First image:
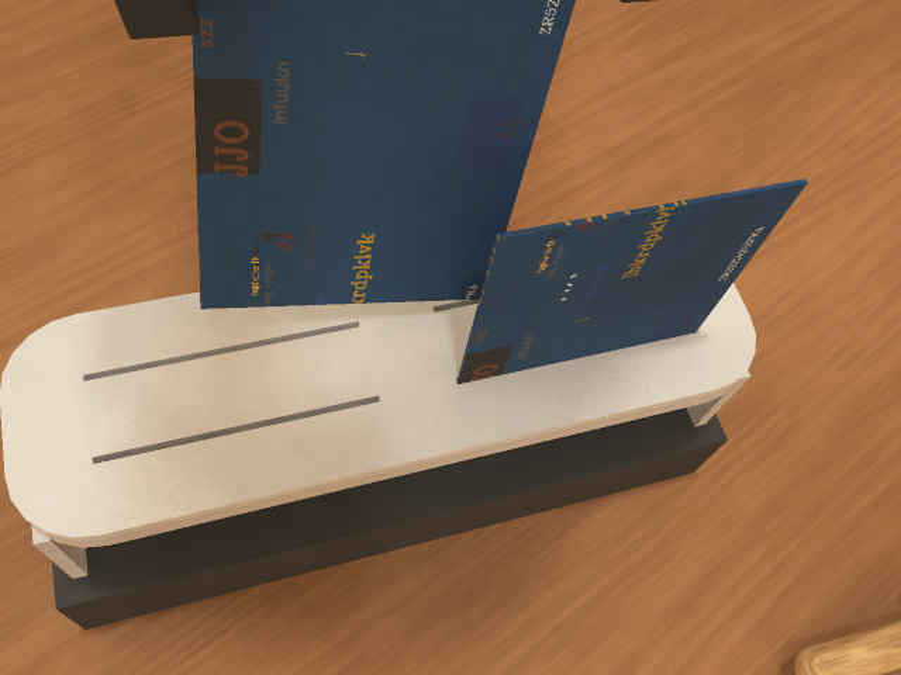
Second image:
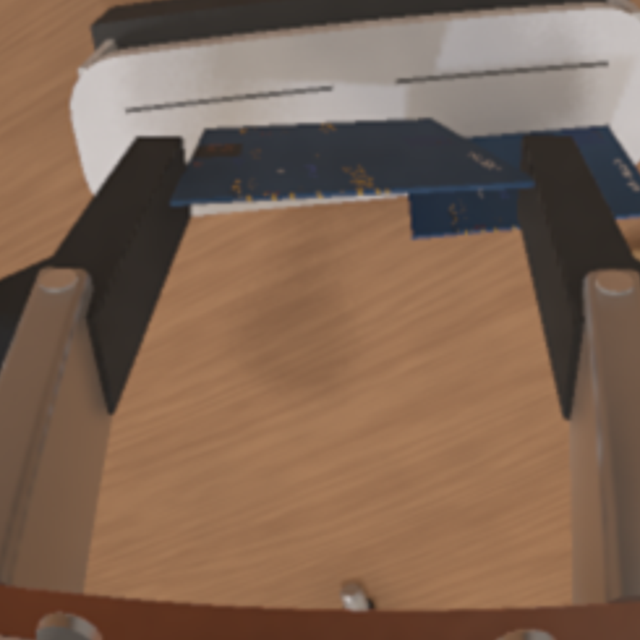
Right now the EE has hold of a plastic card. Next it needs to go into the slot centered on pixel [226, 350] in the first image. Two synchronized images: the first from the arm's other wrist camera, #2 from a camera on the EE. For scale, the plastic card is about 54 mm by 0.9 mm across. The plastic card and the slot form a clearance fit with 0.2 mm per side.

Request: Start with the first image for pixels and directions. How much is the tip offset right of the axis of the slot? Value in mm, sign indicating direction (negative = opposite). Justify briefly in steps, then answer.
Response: Tip at (349, 302), slot at (226, 350)
Gap along the axis ≈ 15.7 mm
Pushed straight in, it lands at (348, 341)
Its miss has a component of 122.4 px right
Scale that way ≈ 5.04 px/mm
Offset = 122.4 / 5.04 = 24.3 mm
Answer: 24.3

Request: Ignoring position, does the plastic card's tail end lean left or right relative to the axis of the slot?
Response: Right

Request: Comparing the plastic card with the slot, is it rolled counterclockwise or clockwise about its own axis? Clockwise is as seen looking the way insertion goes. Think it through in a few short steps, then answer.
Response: Across its tip, its midline runs from (208, 307) to (478, 298)
Matched to the slot, that would run from (209, 317) to (474, 290)
So it's rolled about 5° clockwise
Answer: Clockwise

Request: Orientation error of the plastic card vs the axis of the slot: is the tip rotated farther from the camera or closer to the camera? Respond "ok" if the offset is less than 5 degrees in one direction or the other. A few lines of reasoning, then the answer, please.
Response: Tip at (349, 302)
50 mm back along its center line: (383, 65)
If it were straight, that would be at (353, 120)
The difference has a component of 62.6 px farther from the camera
At about 5.33 px/mm, that's 62.6 / 5.33 = 11.7 mm
Its tail end leans asin(11.7 / 50) = 14° that way, so its tip points closer to the camera
Answer: Closer
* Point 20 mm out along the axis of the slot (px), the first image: (213, 299)
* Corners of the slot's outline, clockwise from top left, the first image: (88, 374), (354, 322), (355, 327), (88, 380)
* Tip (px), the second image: (318, 124)
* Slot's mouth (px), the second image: (226, 99)
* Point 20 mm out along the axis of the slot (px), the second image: (214, 127)
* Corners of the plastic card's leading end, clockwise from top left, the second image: (210, 127), (425, 117), (425, 121), (210, 131)
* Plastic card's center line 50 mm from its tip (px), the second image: (336, 155)
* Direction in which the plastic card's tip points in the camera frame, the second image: [-0.15, -0.19, 0.97]
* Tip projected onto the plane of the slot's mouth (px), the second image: (321, 102)
